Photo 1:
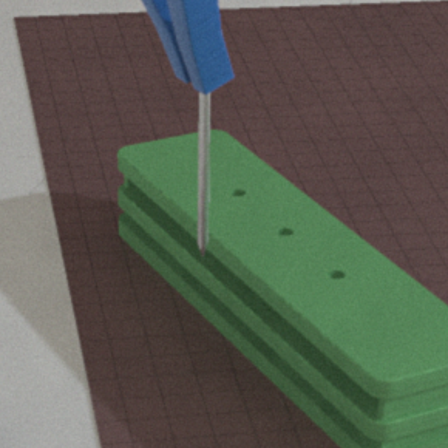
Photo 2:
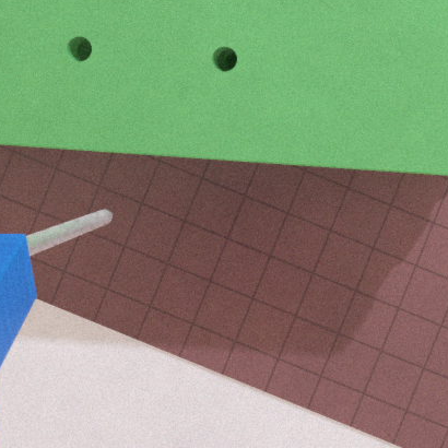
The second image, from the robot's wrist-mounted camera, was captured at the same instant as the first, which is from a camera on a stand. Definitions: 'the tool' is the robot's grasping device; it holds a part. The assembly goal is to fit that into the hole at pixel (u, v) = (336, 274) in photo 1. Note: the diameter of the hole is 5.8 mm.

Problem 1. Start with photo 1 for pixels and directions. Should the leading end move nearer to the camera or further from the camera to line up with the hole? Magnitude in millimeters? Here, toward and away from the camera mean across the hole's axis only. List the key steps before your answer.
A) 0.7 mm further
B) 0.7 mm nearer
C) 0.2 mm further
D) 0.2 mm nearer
Leading end at (202, 256), hole at (336, 274)
Gap along the axis ≈ 4.7 mm
Pushed straight in, it lands at (202, 269)
Its miss has a component of 1.1 px further from the camera
Scale that way ≈ 1.47 px/mm
Offset = 1.1 / 1.47 = 0.7 mm
So: B

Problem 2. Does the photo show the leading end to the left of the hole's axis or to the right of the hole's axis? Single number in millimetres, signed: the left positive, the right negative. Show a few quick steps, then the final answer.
Leading end at (202, 256), hole at (336, 274)
Gap along the axis ≈ 4.7 mm
Pushed straight in, it lands at (202, 269)
Its miss has a component of 134.1 px to the left
Scale that way ≈ 3.14 px/mm
Offset = 134.1 / 3.14 = 42.7 mm
So: 42.7

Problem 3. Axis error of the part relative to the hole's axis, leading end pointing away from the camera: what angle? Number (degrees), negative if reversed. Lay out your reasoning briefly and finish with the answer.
Leading end at (202, 256)
50 mm back along its center line: (204, 108)
If it were straight, that would be at (204, 108)
The difference has a component of 0.0 px nearer to the camera
At about 1.3 px/mm, that's 0.0 / 1.3 = 0.0 mm
Its tail end leans asin(0.0 / 50) = 0° that way
So: 0
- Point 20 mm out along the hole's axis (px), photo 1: (339, 217)
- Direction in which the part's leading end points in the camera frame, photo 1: [-0.03, 0.85, 0.53]
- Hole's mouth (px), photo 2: (224, 59)
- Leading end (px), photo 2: (112, 214)
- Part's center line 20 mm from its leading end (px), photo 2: (77, 227)
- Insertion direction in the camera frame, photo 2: [0.00, -0.01, 1.00]
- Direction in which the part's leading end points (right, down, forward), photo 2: [0.00, -0.01, 1.00]
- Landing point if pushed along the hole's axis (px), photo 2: (118, 211)
